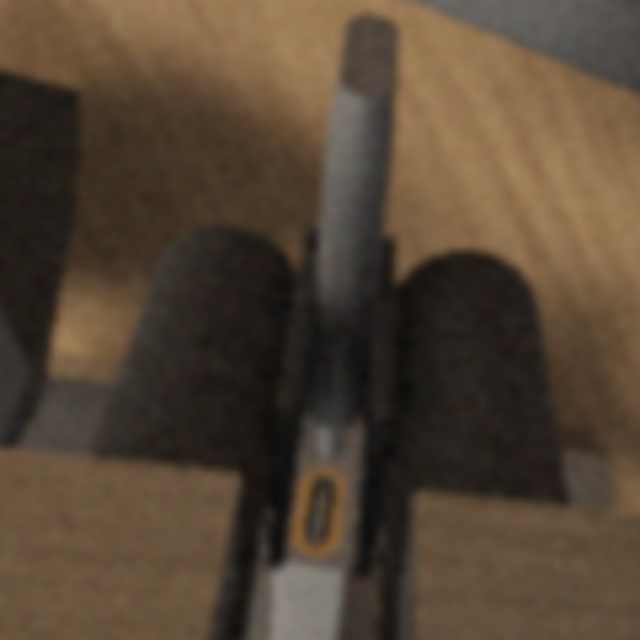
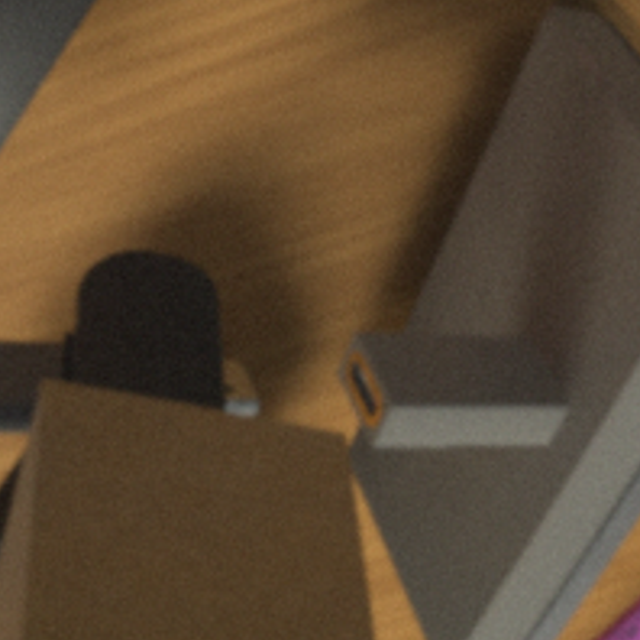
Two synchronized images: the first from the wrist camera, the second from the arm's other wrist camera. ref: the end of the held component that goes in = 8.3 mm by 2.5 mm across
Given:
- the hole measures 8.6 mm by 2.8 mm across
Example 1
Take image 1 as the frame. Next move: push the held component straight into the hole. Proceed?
No. Turn the held component 3° clockwise, as seen from its rear end. Then slide it straight in.
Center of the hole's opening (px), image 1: (320, 511)
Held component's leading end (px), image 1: (333, 424)
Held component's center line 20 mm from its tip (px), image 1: (347, 284)
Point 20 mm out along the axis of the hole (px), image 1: (332, 392)
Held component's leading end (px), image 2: (247, 387)
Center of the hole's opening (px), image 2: (364, 388)
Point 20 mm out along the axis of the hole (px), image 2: (211, 387)
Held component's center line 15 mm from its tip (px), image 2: (126, 386)
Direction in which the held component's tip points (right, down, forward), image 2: [0.95, 0.01, 0.31]
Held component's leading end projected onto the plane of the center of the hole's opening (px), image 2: (366, 388)
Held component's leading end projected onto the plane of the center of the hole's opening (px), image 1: (324, 514)
